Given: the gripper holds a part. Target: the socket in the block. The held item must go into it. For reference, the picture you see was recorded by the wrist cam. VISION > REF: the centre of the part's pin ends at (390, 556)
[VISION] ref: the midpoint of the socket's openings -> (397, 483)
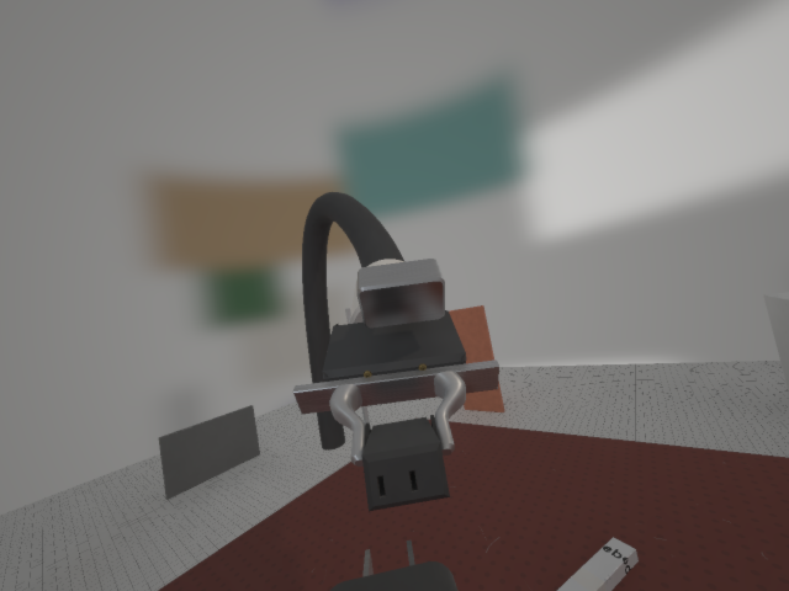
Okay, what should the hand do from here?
Tilt the part's rear end 3° left, pivoting on its tip. Move the part 2 mm right and 11 mm to the near side. Then slide it straight in.
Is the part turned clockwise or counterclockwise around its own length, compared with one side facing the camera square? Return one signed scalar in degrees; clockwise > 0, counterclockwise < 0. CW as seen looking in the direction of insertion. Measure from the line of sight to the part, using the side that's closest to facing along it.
-7
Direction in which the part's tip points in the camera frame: [-0.04, 0.23, 0.97]
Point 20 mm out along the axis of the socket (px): (397, 508)
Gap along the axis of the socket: 24 mm
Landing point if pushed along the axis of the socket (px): (391, 516)
